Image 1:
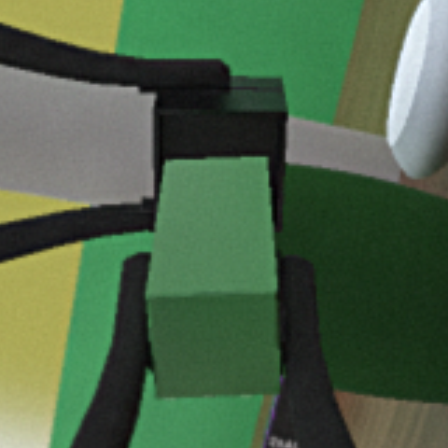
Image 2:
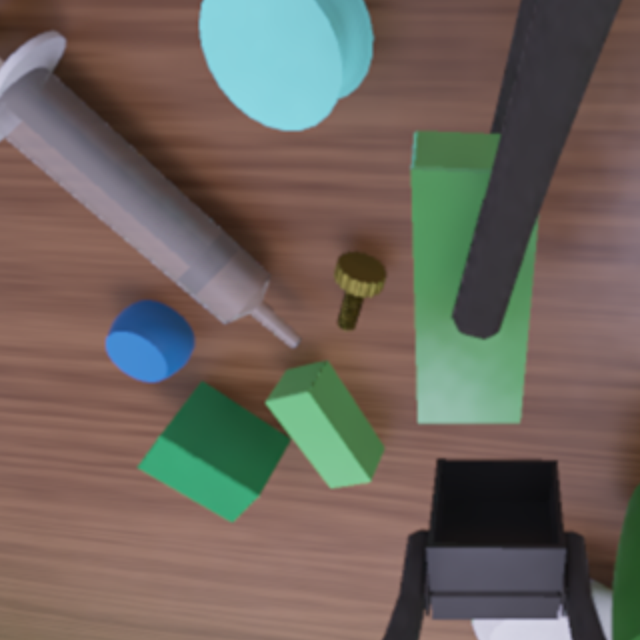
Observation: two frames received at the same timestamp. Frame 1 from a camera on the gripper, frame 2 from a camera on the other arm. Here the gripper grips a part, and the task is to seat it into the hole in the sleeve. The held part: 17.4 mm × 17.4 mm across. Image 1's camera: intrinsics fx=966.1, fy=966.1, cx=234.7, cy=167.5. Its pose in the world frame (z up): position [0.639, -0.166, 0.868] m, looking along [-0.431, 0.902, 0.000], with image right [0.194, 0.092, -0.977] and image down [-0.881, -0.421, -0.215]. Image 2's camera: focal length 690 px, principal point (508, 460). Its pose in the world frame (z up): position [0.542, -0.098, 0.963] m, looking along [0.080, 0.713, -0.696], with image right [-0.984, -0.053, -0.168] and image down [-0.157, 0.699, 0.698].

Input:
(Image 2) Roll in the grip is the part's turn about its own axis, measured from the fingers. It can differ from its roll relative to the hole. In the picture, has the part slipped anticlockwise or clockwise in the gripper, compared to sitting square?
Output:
anticlockwise
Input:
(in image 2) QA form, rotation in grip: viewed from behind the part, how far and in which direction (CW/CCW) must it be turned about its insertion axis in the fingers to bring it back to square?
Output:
4° CW
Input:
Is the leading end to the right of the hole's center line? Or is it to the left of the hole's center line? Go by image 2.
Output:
Left
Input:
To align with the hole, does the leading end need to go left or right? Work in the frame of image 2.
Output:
Right
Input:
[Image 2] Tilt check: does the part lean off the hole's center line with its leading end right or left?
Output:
Left
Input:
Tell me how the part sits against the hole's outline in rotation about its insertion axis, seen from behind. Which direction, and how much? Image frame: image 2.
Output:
Counterclockwise, 4 degrees
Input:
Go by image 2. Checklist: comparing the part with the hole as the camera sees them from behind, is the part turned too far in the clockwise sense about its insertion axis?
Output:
No
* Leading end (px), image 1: (218, 202)
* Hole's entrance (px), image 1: (219, 172)
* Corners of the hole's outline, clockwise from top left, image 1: (159, 114), (281, 117), (276, 226), (159, 224)
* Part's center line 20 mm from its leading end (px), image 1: (217, 262)
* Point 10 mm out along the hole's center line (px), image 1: (218, 192)
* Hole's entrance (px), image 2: (496, 500)
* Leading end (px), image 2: (467, 395)
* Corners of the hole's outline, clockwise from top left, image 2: (441, 461), (552, 463), (559, 544), (433, 543)
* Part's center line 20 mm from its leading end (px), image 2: (470, 293)
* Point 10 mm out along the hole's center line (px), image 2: (497, 463)
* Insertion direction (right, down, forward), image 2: [-0.02, 0.77, 0.64]
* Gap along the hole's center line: 26.1 mm
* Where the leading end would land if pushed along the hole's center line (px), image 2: (470, 500)
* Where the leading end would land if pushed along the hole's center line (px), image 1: (219, 147)
